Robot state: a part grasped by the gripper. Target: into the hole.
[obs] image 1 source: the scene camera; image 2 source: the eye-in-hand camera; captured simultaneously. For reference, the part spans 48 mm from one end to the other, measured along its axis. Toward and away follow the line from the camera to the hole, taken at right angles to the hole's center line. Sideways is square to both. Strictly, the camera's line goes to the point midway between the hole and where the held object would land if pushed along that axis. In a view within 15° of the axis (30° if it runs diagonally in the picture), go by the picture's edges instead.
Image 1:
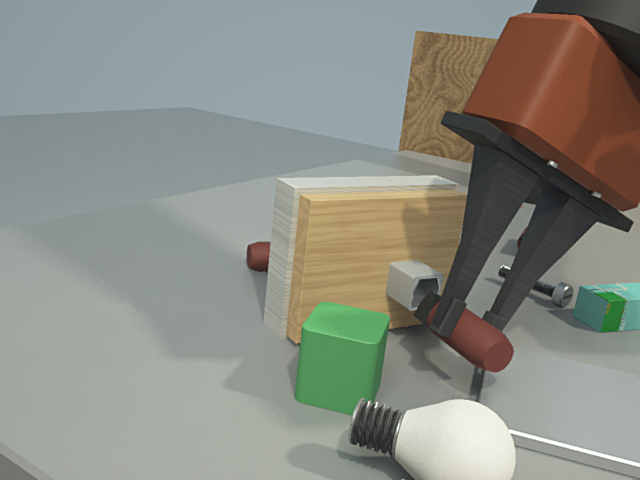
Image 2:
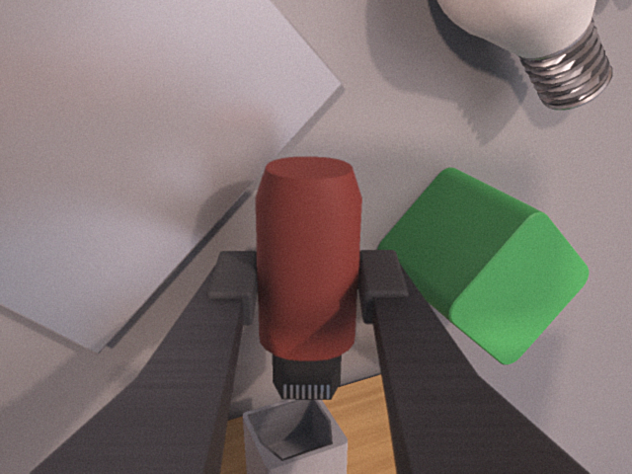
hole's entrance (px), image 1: (426, 292)
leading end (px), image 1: (430, 306)
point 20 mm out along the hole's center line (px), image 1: (453, 308)
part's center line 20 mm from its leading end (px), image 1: (456, 325)
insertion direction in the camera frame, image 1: [-0.49, -0.31, 0.82]
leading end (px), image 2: (306, 379)
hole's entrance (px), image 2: (293, 427)
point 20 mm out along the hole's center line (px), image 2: (292, 353)
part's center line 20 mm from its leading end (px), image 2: (307, 299)
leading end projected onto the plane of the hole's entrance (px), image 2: (306, 412)
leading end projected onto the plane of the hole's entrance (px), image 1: (418, 299)
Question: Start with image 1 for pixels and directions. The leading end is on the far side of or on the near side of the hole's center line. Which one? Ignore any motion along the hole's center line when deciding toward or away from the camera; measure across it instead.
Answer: near side
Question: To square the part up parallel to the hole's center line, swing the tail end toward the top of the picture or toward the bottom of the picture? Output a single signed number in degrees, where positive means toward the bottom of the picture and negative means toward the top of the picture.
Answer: -3
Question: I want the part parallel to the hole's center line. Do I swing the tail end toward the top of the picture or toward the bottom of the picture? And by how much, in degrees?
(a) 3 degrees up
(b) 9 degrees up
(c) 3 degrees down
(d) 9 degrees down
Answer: a
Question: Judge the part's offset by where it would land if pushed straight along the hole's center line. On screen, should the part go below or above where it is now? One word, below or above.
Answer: above
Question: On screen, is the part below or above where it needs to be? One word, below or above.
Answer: below
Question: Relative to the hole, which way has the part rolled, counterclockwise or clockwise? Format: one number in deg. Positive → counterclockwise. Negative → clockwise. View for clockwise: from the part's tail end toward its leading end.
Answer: -23
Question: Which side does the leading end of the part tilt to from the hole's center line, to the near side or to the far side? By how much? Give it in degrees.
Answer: 1 degree to the far side
